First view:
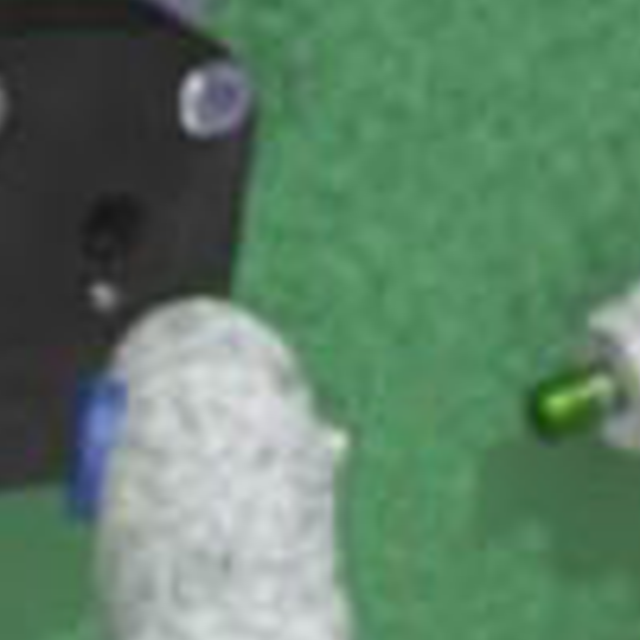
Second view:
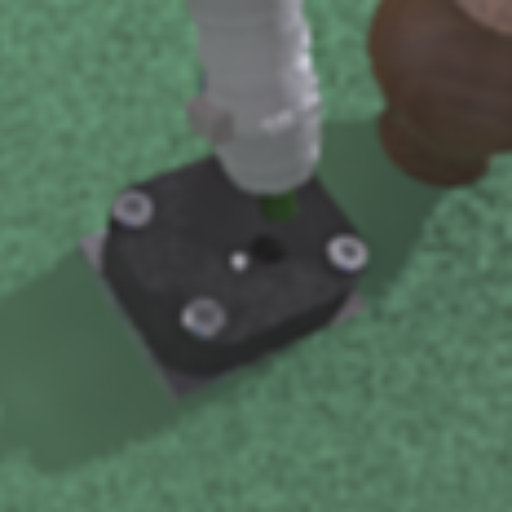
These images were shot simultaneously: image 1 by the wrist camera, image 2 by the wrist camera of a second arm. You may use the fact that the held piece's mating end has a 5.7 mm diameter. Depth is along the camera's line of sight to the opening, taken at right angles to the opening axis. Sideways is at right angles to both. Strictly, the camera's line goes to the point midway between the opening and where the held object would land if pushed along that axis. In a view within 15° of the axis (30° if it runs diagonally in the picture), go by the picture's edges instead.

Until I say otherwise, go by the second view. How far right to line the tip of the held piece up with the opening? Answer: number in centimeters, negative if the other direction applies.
0.1
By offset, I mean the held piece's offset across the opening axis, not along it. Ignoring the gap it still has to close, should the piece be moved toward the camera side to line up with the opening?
No
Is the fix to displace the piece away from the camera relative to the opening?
Yes
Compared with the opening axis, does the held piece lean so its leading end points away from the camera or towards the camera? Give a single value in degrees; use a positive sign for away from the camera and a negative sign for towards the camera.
-9
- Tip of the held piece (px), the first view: (191,313)
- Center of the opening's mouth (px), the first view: (115,228)
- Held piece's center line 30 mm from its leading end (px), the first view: (215,546)
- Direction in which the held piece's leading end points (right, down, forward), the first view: [-0.03, -0.35, 0.94]
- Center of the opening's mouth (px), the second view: (268,249)
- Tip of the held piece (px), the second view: (279,213)
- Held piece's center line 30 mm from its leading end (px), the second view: (253,48)
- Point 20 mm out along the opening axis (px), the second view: (299,178)
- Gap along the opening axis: 1.3 cm
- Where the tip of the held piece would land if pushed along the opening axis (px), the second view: (260,256)
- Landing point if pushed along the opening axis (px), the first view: (117,250)
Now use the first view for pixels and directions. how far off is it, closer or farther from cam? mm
farther, 2 mm
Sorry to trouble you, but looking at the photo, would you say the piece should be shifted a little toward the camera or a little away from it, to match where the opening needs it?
toward
